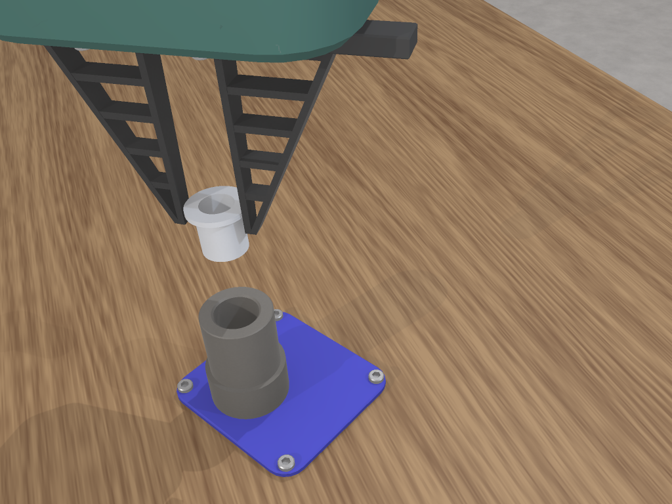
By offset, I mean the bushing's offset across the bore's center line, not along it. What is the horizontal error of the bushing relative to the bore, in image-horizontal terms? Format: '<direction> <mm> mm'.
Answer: right 1 mm
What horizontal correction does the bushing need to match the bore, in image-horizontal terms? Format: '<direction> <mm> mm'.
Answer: left 1 mm
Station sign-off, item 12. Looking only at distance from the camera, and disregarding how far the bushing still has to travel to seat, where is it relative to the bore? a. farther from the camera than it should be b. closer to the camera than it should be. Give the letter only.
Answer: b
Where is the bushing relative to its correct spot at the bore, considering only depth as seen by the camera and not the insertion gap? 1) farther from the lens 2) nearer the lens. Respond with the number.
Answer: 2
